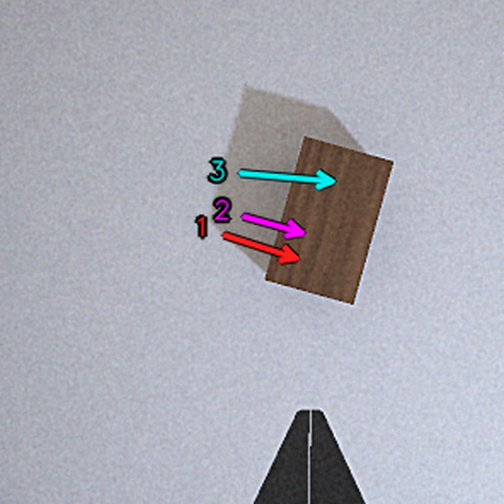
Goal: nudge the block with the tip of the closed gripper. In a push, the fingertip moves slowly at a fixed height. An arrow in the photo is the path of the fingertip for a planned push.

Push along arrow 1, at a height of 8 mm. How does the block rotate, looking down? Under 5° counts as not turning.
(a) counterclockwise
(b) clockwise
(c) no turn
a

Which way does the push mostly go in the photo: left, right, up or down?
right

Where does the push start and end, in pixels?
From [224, 235] to [295, 258]
